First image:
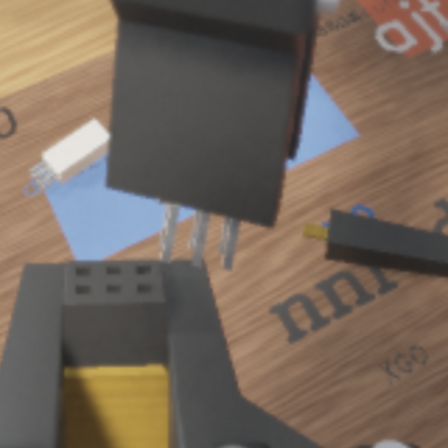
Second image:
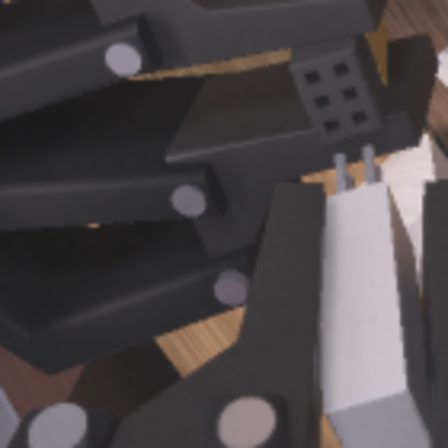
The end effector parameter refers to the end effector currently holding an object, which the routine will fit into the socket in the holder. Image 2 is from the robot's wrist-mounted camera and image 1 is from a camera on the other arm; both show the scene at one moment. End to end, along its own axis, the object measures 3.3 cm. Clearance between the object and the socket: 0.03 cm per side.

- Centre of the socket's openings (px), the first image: (114,278)
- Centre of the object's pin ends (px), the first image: (194,255)
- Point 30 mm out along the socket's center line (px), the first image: (111,32)
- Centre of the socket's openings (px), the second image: (337,98)
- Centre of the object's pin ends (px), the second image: (363,173)
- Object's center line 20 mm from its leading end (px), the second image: (373,315)
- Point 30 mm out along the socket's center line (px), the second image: (318,278)
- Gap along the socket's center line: 2.5 mm
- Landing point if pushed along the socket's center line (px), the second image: (363,160)
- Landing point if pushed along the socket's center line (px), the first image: (194,274)
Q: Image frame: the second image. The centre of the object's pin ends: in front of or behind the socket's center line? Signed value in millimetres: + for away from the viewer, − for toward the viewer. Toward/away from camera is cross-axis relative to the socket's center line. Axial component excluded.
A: 8.5
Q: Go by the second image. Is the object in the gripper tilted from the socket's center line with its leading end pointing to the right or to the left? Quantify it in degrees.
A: 5.9° left
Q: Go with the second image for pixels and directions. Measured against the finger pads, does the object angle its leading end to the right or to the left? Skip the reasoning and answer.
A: Left
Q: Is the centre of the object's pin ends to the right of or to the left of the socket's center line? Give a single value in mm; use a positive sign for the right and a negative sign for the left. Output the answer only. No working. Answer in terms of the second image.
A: 3.8
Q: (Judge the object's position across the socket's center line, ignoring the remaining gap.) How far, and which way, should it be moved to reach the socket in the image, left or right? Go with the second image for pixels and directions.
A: 3.8 mm left
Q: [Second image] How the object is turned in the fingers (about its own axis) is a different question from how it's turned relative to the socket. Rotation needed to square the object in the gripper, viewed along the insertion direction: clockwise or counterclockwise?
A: Clockwise
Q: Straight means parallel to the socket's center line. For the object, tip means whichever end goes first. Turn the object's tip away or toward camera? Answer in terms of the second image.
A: away
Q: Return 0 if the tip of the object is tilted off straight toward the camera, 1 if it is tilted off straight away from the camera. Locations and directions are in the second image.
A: 0
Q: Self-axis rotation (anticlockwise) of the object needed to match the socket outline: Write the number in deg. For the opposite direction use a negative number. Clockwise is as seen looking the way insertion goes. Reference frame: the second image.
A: 1.5
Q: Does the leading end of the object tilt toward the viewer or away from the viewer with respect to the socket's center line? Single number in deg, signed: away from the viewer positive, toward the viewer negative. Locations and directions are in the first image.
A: -2.9
